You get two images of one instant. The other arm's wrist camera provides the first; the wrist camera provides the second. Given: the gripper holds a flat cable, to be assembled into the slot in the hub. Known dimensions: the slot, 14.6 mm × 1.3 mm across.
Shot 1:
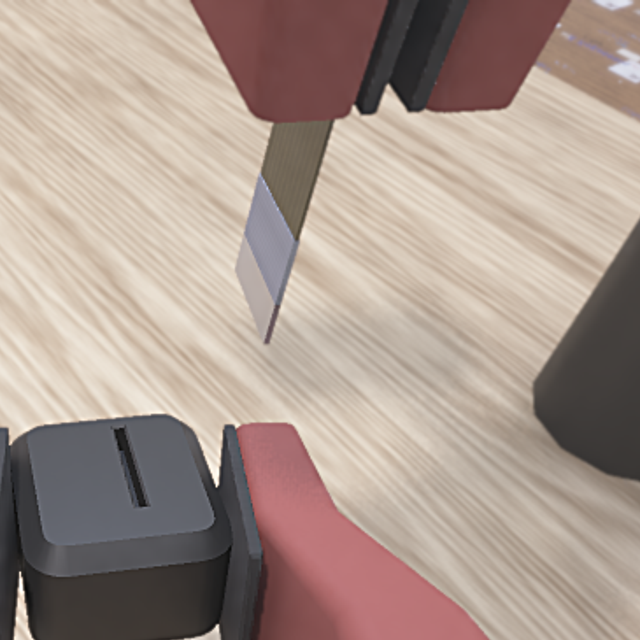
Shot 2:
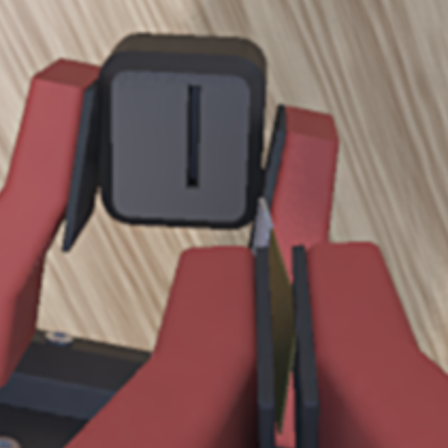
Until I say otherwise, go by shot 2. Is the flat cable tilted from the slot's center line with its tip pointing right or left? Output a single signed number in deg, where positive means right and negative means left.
-7

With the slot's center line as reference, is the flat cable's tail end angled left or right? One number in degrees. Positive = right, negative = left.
7

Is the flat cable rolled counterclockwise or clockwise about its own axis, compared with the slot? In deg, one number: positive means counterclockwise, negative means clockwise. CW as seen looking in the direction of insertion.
-5

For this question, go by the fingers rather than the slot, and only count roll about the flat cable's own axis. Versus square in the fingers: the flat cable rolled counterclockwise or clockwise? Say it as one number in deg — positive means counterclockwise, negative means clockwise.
-9

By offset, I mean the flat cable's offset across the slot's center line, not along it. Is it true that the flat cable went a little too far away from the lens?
Yes

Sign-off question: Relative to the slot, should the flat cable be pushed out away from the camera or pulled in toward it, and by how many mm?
In toward the camera, 5.9 mm

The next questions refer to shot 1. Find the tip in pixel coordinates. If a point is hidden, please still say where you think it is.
(250, 305)

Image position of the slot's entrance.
(129, 464)

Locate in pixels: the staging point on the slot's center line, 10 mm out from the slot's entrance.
(132, 395)

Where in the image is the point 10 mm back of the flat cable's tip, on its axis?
(278, 204)

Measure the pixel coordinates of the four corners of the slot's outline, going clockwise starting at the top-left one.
(113, 426), (123, 425), (147, 504), (135, 506)

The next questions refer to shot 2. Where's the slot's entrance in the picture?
(193, 138)

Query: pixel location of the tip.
(255, 251)

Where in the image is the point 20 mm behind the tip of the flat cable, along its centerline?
(273, 318)

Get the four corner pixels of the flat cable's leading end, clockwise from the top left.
(259, 198), (264, 199), (250, 301), (246, 300)

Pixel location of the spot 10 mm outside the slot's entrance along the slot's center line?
(187, 158)

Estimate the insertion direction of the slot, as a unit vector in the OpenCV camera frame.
[0.02, -0.44, 0.90]

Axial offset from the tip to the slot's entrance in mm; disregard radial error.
24.8 mm

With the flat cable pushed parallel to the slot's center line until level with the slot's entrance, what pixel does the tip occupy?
(259, 189)

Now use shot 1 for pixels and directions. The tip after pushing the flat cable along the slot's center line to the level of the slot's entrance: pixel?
(224, 495)
